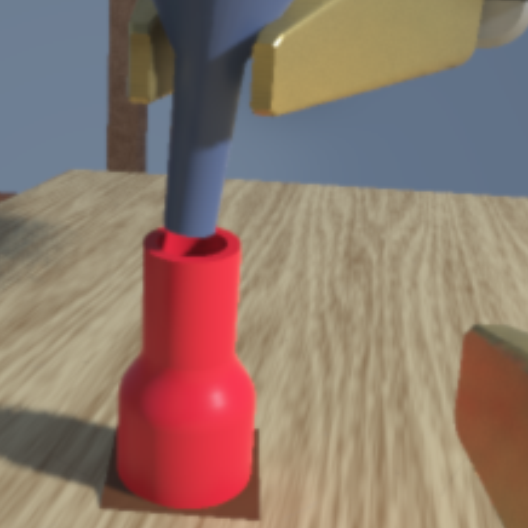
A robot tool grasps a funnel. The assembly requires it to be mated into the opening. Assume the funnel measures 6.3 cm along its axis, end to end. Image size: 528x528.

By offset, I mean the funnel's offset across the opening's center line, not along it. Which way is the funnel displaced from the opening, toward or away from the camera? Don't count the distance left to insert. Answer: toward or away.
toward
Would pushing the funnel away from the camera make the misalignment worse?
No
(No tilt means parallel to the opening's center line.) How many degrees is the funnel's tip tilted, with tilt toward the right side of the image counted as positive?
-4.9°
